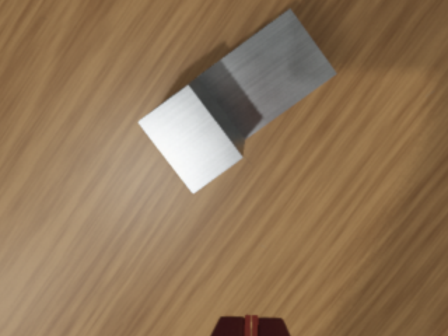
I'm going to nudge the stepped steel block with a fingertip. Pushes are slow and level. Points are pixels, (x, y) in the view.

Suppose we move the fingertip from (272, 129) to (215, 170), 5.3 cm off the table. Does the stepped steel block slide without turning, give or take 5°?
No
